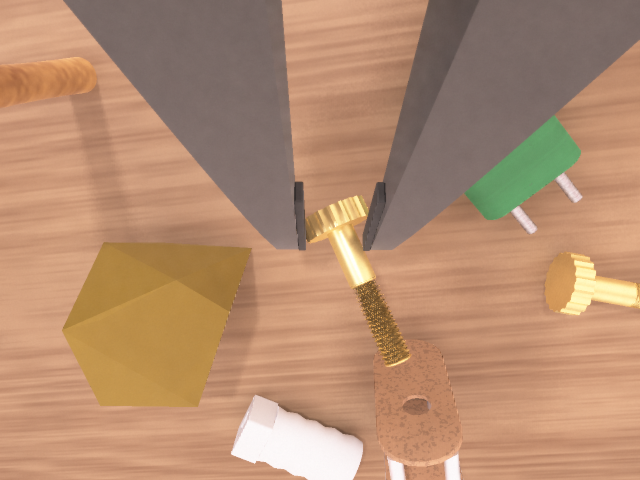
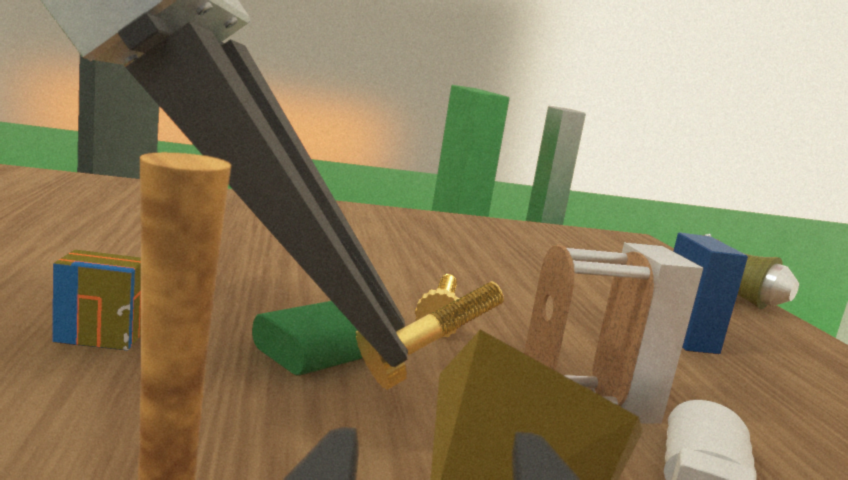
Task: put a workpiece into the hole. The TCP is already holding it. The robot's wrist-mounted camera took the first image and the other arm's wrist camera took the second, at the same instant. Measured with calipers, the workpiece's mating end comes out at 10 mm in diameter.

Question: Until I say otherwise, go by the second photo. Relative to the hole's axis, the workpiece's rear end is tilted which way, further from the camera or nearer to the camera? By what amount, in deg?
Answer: Nearer, 9 deg
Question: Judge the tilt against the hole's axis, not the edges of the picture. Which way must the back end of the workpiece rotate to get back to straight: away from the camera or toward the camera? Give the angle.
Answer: Away from the camera, 9°
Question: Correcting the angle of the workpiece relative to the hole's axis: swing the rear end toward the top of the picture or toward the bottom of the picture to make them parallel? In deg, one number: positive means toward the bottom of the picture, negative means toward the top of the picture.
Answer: -29
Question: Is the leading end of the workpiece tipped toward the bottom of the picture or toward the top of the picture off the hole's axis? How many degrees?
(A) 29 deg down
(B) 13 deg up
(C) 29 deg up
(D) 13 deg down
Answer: C
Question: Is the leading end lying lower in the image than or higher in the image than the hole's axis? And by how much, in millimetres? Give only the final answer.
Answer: Higher, 5 mm
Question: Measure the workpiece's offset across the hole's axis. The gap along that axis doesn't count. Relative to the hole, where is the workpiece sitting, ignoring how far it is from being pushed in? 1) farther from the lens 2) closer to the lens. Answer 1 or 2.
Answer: 2
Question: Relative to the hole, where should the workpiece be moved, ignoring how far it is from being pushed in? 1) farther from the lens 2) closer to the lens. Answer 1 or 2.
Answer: 1
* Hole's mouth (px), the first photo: [416, 404]
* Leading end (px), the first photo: [398, 361]
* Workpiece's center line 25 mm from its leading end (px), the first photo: [368, 293]
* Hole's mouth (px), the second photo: [547, 307]
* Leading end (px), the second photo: [496, 292]
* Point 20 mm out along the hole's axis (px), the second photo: [501, 304]
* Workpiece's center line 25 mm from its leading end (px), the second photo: [444, 320]
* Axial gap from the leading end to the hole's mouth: 25 mm
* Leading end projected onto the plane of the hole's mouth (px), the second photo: [554, 296]
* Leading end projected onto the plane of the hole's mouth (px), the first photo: [406, 418]
